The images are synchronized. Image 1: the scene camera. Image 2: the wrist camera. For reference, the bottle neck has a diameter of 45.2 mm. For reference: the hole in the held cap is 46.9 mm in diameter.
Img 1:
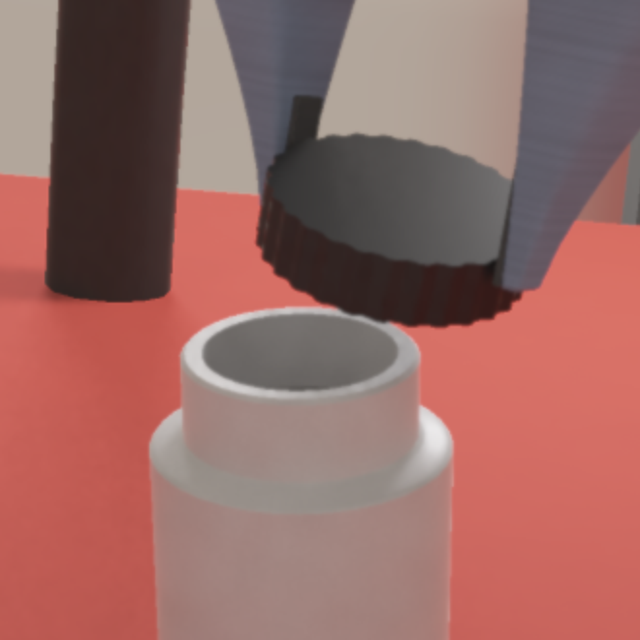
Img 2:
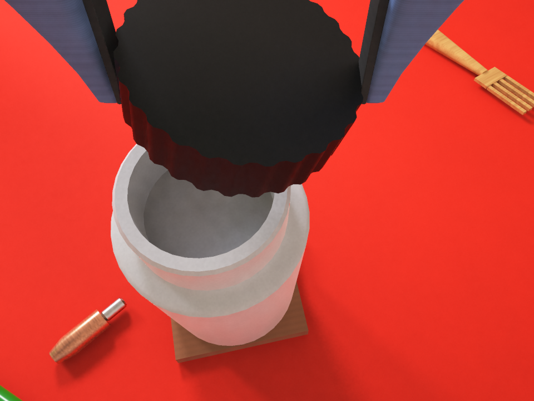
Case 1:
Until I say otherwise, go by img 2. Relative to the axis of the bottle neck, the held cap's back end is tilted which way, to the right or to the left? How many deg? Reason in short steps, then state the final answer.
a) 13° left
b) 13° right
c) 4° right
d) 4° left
Leading end at [236, 97]
10 mm back along its center line: [244, 66]
If it were straight, that would be at [233, 66]
The difference has a component of 10.3 px to the right
At about 4.77 px/mm, that's 10.3 / 4.77 = 2.2 mm
Its back end leans asin(2.2 / 10) = 13° that way, so its leading end points to the left
=> b
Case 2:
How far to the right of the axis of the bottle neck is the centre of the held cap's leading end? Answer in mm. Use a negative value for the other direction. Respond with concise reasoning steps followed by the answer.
Leading end at [236, 97], bottle neck at [201, 187]
Gap along the axis ≈ 16.8 mm
Pushed straight on, it lands at [240, 136]
Its miss has a component of 48.5 px to the right
Scale that way ≈ 3.87 px/mm
Offset = 48.5 / 3.87 = 12.5 mm
=> 12.5
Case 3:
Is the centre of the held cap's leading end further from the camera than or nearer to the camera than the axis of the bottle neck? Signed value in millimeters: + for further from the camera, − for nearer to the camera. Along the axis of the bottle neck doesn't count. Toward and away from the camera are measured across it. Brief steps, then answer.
Img 2: leading end at [236, 97], bottle neck at [201, 187]
Img 1: leading end at [390, 257], bottle neck at [299, 350]
Let g be the gap along the axis, d the offset away from img 2's camera, and s the offset to the right in img 2
s ≈ 12.5 mm
In img 2 it looks 17.3 mm out along the axis: 0.46 g + 0.88 d - 0.11 s = 17.3
In img 1 it looks 17.1 mm out along the axis: 0.92 g + 0.34 d - 0.2 s = 17.1
Solving: g = 16.7 mm, d = 12.5 mm
=> 12.5
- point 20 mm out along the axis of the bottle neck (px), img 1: [298, 250]
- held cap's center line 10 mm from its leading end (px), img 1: [401, 209]
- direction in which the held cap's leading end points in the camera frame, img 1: [-0.16, 0.83, 0.53]
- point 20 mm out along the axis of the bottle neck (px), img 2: [187, 145]
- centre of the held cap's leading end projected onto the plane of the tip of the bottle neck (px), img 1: [390, 340]
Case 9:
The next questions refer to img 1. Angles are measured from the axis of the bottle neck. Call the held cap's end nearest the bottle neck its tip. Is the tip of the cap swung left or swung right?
It's swung left.
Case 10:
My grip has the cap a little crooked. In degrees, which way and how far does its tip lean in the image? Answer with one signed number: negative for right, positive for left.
10°
